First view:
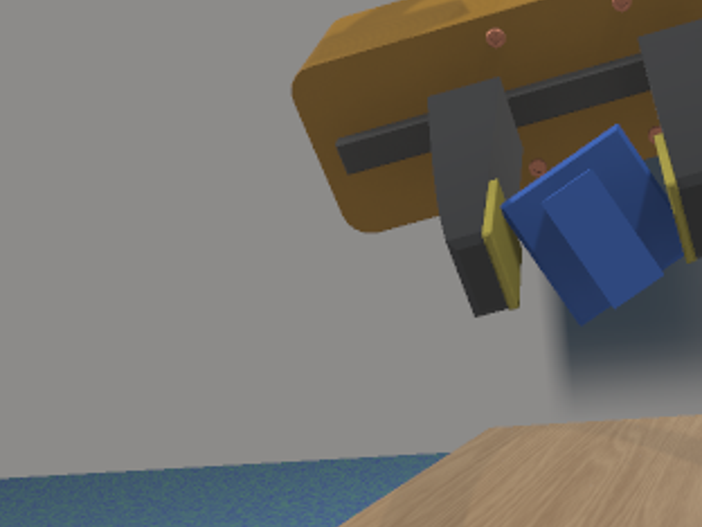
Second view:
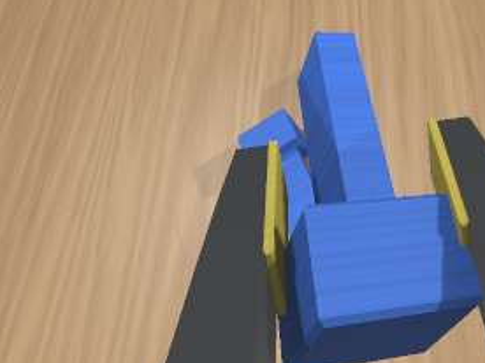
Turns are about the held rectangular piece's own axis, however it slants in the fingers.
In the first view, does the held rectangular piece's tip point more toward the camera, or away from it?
Toward

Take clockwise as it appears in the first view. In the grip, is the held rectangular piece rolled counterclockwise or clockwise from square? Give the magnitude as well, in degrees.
19.3° counterclockwise
